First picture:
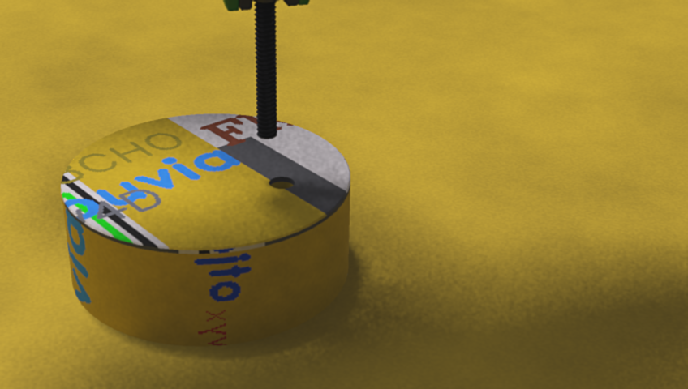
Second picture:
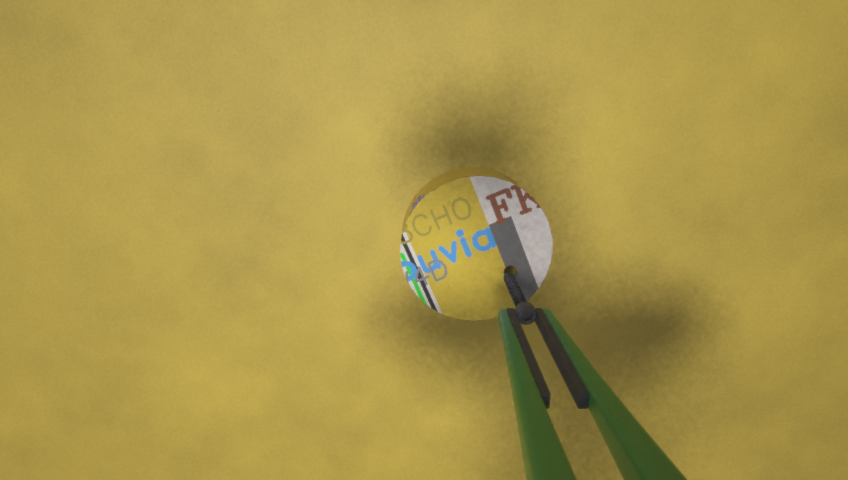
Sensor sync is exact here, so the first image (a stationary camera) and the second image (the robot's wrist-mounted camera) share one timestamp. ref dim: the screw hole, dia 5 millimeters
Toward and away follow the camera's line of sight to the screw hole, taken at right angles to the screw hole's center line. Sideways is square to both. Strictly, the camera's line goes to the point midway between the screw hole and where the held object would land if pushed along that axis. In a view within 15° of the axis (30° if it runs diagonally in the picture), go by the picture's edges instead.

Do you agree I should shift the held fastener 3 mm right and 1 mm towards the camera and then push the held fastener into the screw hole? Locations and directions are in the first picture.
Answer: Yes. It's already straight, so go ahead.
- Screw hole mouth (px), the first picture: [281, 182]
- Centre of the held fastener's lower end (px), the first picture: [267, 135]
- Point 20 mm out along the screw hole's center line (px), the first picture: [281, 88]
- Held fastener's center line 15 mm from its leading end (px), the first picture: [266, 61]
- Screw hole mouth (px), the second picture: [510, 271]
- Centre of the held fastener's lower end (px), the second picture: [508, 277]
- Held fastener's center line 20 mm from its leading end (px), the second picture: [519, 301]
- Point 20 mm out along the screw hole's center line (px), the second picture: [520, 293]
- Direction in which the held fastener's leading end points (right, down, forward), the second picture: [0.00, -0.30, 0.96]
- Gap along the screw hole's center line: 10 mm
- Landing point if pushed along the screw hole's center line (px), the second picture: [504, 267]
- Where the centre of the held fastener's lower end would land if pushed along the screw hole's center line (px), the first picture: [267, 180]
